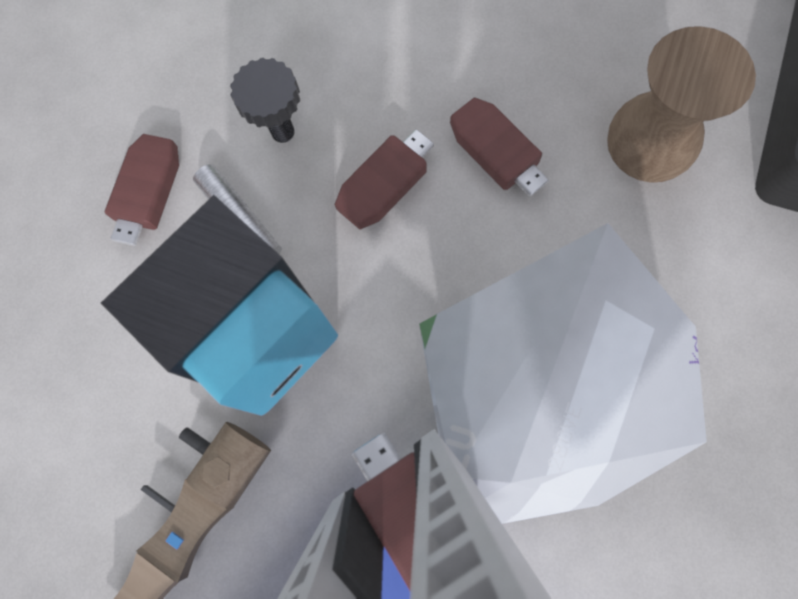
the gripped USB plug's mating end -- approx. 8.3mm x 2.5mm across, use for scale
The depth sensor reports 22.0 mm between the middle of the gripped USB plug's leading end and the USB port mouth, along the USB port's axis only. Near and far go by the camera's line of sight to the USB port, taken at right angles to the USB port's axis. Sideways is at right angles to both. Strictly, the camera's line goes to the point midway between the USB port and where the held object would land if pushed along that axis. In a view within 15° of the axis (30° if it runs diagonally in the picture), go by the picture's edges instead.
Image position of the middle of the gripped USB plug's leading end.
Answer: (367, 442)
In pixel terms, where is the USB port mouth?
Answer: (286, 380)
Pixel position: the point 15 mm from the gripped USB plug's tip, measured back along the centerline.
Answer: (405, 506)
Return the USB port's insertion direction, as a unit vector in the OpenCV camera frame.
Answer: [-0.73, -0.65, 0.20]
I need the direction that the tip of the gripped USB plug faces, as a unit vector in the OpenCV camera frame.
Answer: [-0.53, -0.78, 0.32]
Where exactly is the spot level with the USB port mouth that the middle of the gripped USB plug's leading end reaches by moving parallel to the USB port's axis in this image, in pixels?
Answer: (294, 372)
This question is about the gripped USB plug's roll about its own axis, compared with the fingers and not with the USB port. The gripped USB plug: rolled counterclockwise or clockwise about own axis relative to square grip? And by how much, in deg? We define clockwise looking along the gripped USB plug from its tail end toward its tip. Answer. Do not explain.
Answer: Clockwise, 12°
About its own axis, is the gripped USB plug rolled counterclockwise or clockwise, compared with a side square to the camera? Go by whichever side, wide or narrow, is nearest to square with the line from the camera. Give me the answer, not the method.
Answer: Counterclockwise
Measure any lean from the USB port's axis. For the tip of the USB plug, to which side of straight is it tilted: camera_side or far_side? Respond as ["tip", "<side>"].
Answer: ["tip", "far_side"]
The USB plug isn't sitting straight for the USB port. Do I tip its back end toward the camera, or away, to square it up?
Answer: Away
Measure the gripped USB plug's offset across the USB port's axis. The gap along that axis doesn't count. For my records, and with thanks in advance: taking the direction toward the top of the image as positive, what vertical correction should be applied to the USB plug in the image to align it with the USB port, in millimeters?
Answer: -3 mm
